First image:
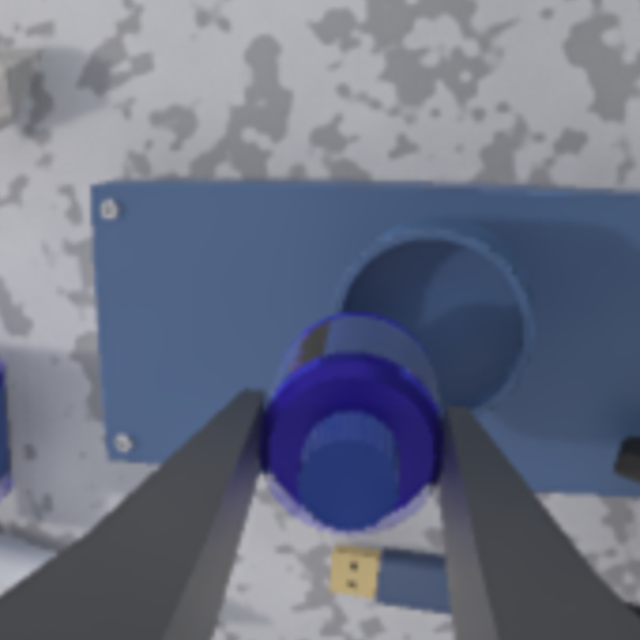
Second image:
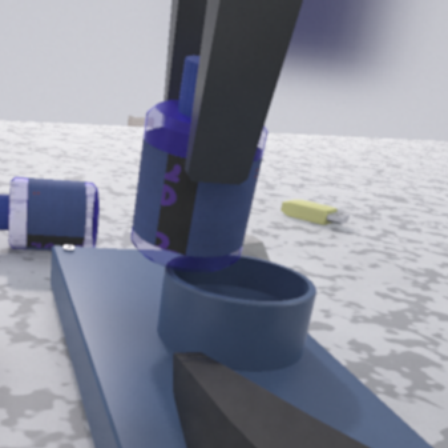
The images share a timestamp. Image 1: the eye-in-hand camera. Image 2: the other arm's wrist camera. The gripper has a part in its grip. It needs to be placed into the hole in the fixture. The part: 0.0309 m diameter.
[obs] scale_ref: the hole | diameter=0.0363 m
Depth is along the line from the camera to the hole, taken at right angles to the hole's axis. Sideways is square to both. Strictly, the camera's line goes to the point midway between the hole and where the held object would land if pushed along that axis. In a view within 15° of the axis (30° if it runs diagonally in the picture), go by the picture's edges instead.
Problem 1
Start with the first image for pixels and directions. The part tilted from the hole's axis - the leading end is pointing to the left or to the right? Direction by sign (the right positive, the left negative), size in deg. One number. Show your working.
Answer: Leading end at (356, 385)
30 mm back along its center line: (352, 440)
If it were straight, that would be at (326, 436)
The difference has a component of 24.4 px to the right
At about 5.92 px/mm, that's 24.4 / 5.92 = 4.1 mm
Its rear end leans asin(4.1 / 30) = 8° that way, so its leading end points to the left
Final answer: -8

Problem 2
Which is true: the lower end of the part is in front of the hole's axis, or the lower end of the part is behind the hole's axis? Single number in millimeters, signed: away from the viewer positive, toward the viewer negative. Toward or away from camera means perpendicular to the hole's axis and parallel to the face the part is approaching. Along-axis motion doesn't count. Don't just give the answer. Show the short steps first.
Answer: The first image: leading end at (356, 385), hole at (431, 330)
The second image: leading end at (184, 250), hole at (240, 275)
Let g be the gap along the axis, d the offset away from the first image's camera, and s the offset to the right in the first image
s ≈ -8.1 mm
In the first image it looks 15.6 mm out along the axis: 0.26 g + 0.96 d + 0.08 s = 15.6
In the second image it looks 4.5 mm out along the axis: 0.95 g - 0.3 s = 4.5
Solving: g = 2.2 mm, d = 16.3 mm
Final answer: 16.3

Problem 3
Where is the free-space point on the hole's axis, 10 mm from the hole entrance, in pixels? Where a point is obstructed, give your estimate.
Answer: (425, 343)

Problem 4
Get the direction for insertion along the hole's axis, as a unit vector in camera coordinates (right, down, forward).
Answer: [0.19, -0.28, 0.94]

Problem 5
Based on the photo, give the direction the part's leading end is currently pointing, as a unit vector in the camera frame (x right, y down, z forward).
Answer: [0.04, -0.30, 0.95]

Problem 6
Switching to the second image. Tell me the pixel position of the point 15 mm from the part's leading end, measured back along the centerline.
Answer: (193, 198)

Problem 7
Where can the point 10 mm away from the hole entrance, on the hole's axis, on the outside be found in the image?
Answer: (246, 238)

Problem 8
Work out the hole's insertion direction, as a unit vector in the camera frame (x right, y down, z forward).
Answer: [-0.11, 0.92, 0.38]

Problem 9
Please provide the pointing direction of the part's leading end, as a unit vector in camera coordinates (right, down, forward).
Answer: [-0.13, 0.85, 0.51]

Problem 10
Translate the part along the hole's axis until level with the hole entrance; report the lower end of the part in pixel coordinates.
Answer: (183, 257)

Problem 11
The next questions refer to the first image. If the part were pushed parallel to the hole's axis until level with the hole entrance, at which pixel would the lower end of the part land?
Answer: (358, 382)

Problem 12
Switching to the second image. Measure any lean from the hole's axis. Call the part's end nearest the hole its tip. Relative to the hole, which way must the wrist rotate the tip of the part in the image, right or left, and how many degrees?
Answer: Right, 2 degrees

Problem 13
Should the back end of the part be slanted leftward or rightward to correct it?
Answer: It should be slanted leftward.
